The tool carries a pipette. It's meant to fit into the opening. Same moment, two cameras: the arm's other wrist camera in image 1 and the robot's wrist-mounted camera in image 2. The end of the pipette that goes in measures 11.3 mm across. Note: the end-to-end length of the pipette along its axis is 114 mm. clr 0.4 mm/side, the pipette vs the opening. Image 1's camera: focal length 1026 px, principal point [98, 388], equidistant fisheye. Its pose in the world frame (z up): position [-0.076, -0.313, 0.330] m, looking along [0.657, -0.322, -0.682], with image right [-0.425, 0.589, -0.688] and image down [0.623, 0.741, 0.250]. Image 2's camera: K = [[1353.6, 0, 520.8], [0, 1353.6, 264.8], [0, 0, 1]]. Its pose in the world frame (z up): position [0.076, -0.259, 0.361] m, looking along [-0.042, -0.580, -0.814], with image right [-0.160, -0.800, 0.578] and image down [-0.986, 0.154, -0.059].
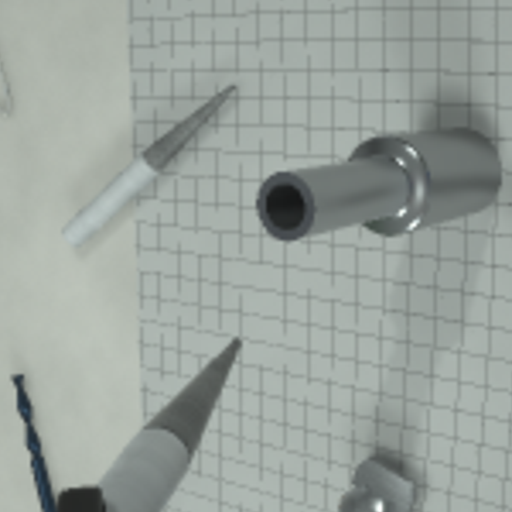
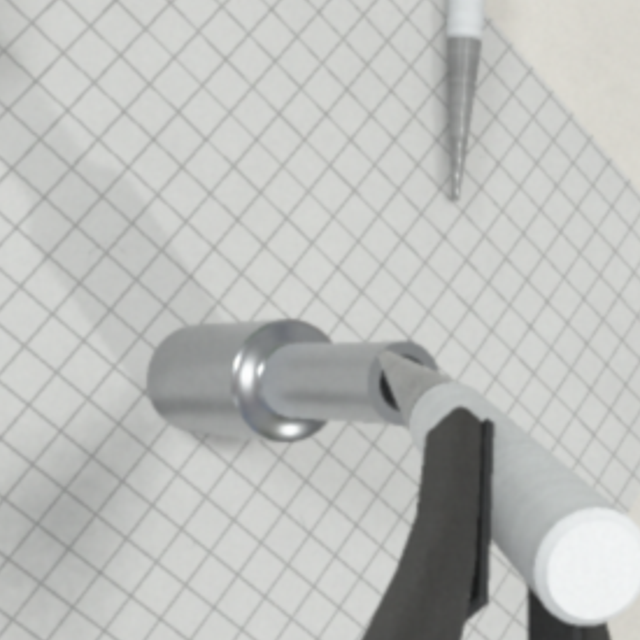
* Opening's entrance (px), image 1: [285, 206]
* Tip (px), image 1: [236, 343]
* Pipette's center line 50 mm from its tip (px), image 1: [162, 450]
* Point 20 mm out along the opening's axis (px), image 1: [239, 216]
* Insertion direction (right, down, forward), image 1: [0.69, -0.25, 0.68]
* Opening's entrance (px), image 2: [404, 383]
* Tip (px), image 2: [384, 356]
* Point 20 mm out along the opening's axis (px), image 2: [455, 384]
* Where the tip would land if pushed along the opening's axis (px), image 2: [285, 357]
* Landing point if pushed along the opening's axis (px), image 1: [329, 308]
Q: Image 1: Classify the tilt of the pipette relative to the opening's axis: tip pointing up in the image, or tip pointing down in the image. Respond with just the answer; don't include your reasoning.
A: Up
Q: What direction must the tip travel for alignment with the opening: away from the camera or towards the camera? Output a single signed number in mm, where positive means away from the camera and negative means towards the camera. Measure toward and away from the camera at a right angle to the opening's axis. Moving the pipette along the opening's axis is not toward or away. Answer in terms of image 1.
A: 4.3
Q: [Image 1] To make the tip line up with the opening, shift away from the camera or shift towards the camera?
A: Away
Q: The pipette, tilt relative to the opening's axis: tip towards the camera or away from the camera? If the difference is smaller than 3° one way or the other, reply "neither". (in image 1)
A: Away
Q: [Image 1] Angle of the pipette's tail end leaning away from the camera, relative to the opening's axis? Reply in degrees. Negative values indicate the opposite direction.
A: -17
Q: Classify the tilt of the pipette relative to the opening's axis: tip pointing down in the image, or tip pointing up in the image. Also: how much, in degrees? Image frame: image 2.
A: Up, 11°
